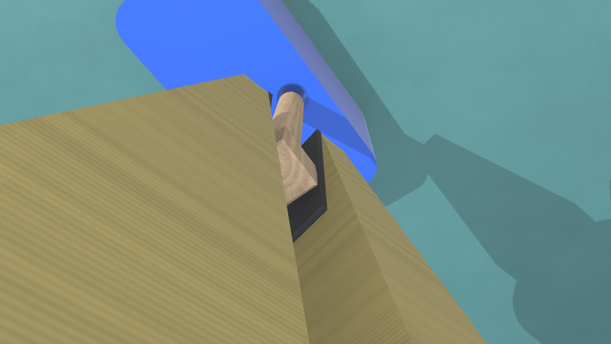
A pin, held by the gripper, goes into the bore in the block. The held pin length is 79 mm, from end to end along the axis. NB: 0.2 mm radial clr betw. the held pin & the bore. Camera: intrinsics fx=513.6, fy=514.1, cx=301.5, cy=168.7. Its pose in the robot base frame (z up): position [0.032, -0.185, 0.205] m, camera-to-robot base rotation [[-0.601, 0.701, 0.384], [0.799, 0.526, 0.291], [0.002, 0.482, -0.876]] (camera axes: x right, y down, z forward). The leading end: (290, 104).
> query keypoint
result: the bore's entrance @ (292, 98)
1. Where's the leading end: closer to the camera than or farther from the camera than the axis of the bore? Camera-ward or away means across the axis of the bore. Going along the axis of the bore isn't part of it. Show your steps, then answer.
Leading end at (290, 104), bore at (292, 98)
Gap along the axis ≈ 4.0 mm
Pushed straight in, it lands at (291, 99)
Its miss has a component of 1.8 px farther from the camera
Scale that way ≈ 2.77 px/mm
Offset = 1.8 / 2.77 = 0.6 mm
Final answer: farther
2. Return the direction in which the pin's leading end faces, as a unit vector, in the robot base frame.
[0.15, 0.13, -0.98]
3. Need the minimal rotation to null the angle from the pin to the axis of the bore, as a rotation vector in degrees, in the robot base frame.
[-8, 9, 0]
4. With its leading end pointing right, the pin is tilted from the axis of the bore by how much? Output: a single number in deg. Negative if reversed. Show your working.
Leading end at (290, 104)
50 mm back along its center line: (283, 141)
If it were straight, that would be at (287, 179)
The difference has a component of 5.2 px left
At about 4.09 px/mm, that's 5.2 / 4.09 = 1.3 mm
Its back end leans asin(1.3 / 50) = 1° that way, so its leading end points right
Final answer: +1
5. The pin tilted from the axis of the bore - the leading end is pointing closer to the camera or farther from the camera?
farther
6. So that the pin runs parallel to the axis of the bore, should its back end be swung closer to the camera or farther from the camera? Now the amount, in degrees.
farther, 11°
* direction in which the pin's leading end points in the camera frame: [0.01, -0.30, 0.95]
